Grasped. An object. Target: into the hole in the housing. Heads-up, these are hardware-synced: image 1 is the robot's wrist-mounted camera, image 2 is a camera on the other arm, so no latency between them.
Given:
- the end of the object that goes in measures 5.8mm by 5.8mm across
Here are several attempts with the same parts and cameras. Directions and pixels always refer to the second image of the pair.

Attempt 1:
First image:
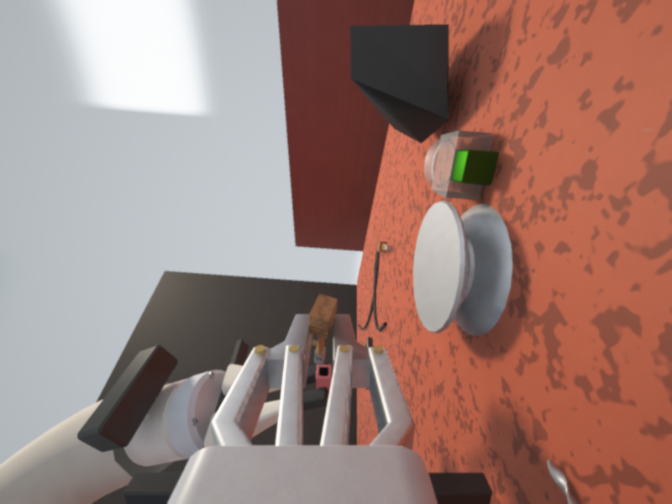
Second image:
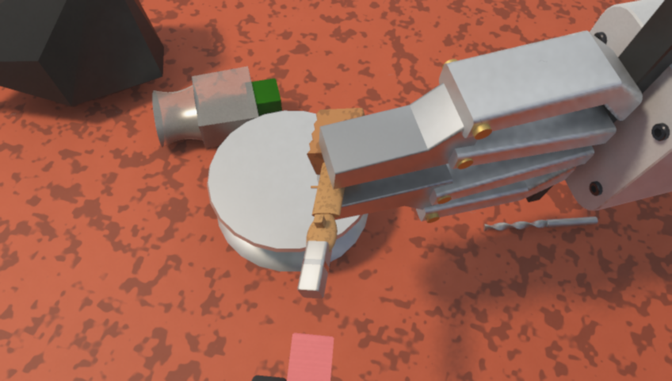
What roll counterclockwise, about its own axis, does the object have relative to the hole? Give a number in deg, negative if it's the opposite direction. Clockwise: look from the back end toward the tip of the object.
-17.8
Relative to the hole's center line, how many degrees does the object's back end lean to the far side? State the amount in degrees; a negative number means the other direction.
+3.6
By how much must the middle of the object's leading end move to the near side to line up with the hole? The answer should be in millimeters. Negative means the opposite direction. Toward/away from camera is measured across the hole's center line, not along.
-2.8
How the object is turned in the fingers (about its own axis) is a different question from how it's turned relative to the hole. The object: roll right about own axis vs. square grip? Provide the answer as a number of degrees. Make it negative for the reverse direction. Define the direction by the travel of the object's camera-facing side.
-18.1
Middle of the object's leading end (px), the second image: (310, 294)
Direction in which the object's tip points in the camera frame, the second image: [-0.16, 0.84, -0.53]

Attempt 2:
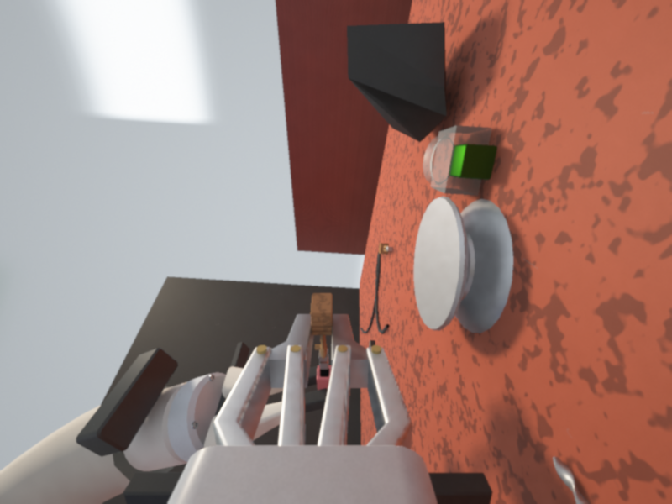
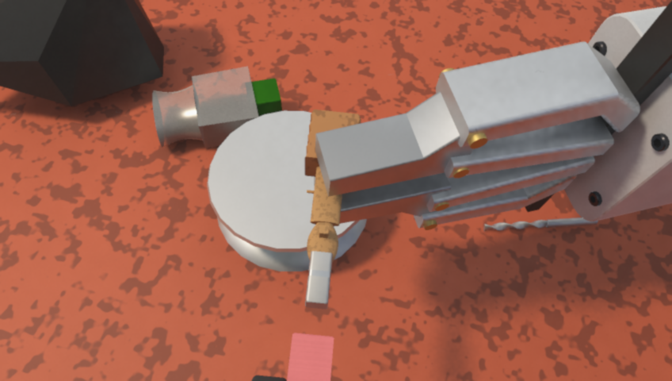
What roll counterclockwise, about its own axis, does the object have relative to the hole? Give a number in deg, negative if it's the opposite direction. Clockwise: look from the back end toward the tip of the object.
0.0
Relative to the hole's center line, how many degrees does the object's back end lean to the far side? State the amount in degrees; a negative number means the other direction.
0.0
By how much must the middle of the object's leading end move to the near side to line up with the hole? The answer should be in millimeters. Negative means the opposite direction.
0.0
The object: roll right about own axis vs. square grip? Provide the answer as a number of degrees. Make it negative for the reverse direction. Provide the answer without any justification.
0.0
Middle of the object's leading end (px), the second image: (316, 305)
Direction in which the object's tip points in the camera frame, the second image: [-0.08, 0.88, -0.47]

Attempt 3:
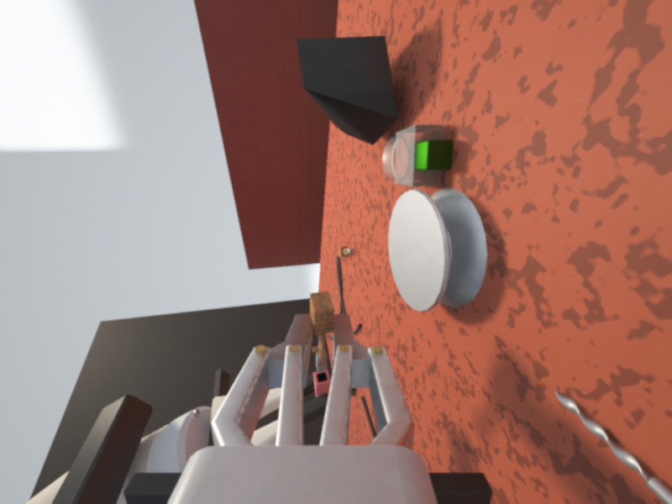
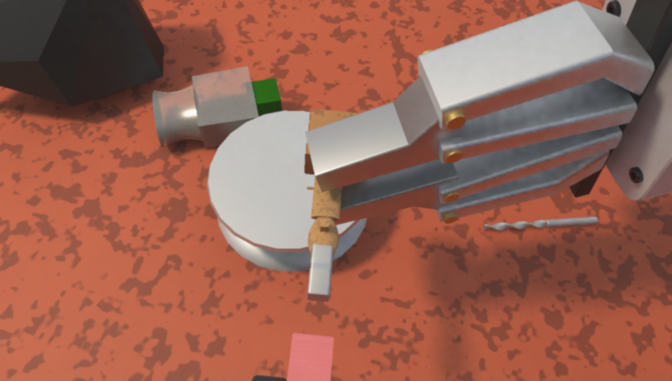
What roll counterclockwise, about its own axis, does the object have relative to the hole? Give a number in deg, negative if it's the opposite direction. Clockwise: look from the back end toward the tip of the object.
-0.1
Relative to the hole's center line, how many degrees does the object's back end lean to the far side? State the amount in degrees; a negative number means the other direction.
+2.6
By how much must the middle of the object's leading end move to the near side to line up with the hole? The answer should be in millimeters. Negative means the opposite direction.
0.0
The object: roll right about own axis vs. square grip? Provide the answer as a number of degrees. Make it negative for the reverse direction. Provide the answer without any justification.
+13.6
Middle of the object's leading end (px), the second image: (318, 297)
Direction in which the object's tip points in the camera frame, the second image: [-0.07, 0.86, -0.51]

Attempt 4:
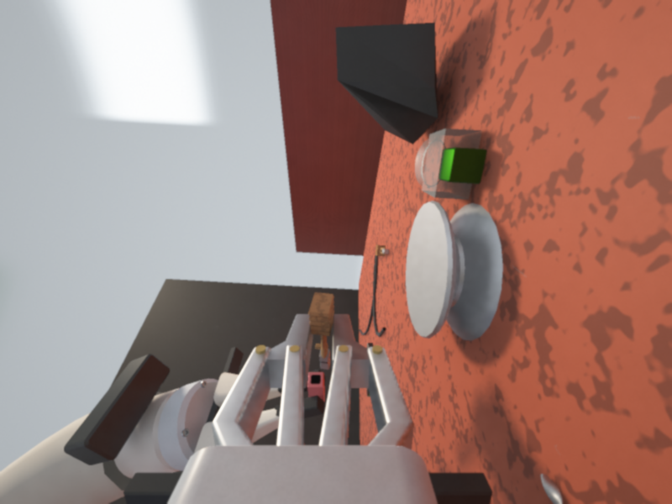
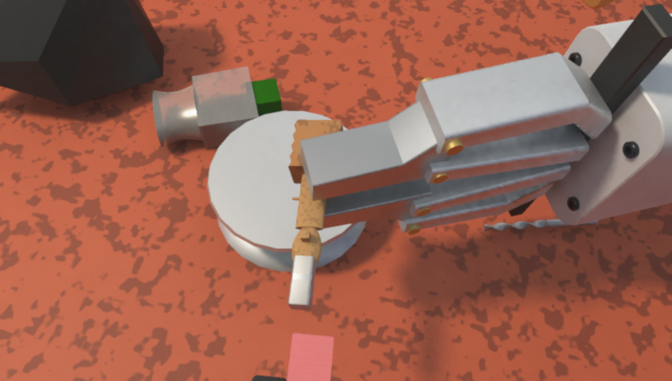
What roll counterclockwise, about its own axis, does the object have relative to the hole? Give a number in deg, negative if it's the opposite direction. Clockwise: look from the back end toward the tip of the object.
-8.9
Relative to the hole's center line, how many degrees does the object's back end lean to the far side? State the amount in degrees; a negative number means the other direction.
-0.4
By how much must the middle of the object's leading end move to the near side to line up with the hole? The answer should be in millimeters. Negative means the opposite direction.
+6.5
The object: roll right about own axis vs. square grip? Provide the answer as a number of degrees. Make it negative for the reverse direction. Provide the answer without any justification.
-8.9
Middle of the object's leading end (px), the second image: (299, 307)
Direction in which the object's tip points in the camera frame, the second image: [-0.08, 0.88, -0.46]
